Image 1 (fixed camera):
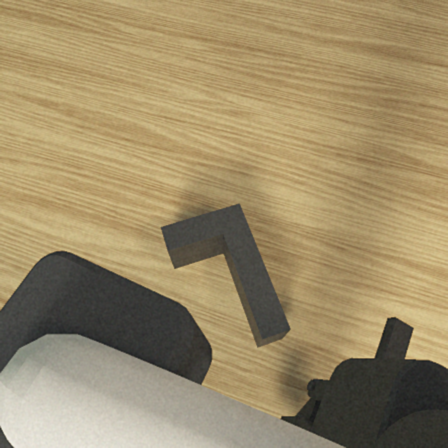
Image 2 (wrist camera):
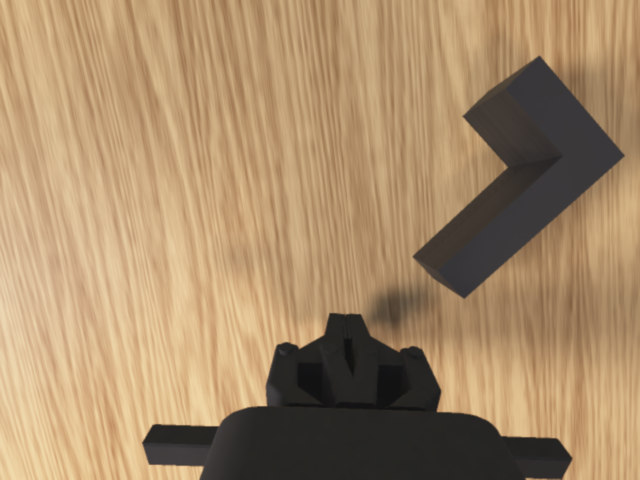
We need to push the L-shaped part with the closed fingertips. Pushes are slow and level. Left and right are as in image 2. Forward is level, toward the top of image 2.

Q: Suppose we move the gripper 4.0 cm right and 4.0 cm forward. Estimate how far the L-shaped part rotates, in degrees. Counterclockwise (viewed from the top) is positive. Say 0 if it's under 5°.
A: 0

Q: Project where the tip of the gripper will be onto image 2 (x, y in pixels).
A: [441, 244]

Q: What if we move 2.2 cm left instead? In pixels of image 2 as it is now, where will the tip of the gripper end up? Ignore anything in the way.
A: [293, 336]
